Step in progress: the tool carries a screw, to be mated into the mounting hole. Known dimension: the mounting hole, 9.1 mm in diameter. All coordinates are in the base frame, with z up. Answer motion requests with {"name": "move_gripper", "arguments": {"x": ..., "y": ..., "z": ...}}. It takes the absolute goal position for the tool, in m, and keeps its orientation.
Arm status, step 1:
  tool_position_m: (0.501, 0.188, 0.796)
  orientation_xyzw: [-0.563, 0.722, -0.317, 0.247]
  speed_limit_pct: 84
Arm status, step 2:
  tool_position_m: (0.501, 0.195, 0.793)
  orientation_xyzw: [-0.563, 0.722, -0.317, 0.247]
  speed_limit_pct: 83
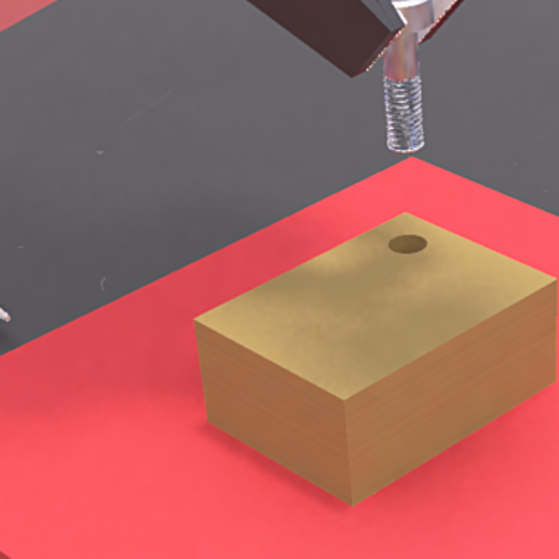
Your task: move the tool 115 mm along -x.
{"name": "move_gripper", "arguments": {"x": 0.386, "y": 0.195, "z": 0.793}}
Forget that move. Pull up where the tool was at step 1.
(0.501, 0.188, 0.796)
